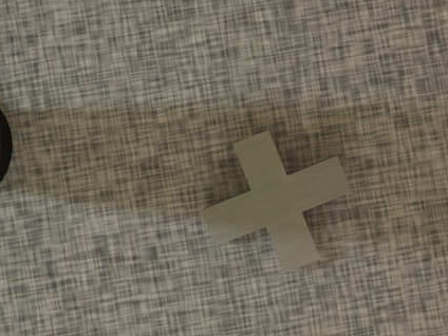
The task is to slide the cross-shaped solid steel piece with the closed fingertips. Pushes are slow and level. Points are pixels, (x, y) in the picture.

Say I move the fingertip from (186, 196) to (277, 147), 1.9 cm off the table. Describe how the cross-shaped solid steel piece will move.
It slides, and turns clockwise by about 35° (seen from above).
